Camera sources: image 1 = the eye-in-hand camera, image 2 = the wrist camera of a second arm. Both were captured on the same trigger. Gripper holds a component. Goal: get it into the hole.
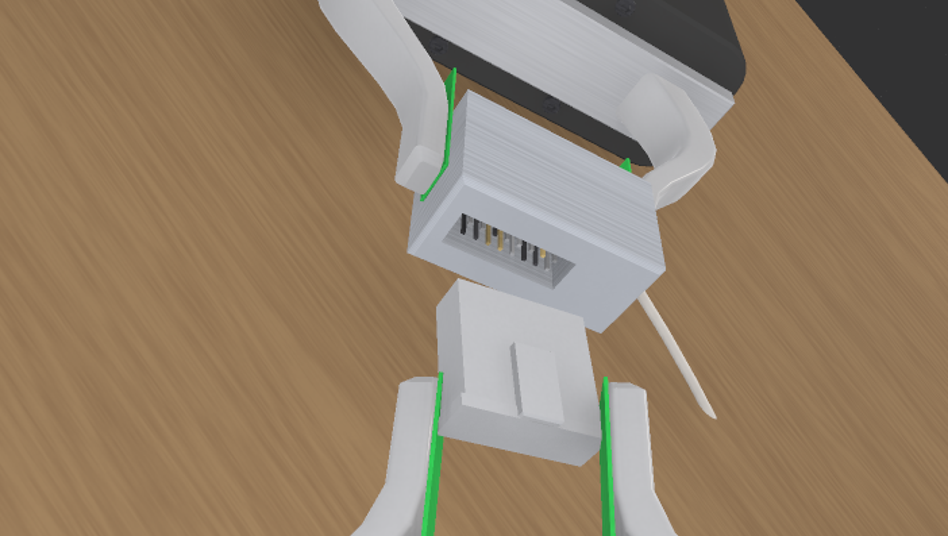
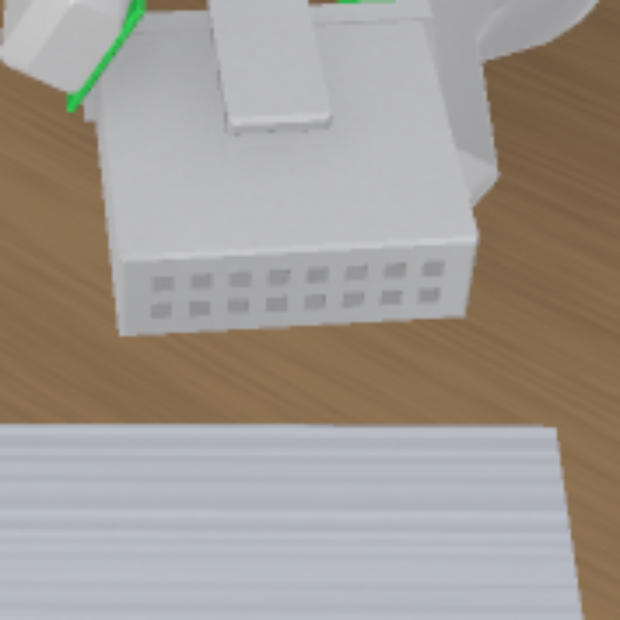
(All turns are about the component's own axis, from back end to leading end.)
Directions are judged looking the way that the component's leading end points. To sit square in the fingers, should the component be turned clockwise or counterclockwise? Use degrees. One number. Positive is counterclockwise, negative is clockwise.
30
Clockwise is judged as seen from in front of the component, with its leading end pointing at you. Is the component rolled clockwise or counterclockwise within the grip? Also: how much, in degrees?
30° counterclockwise
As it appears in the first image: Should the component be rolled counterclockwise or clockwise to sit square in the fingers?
counterclockwise
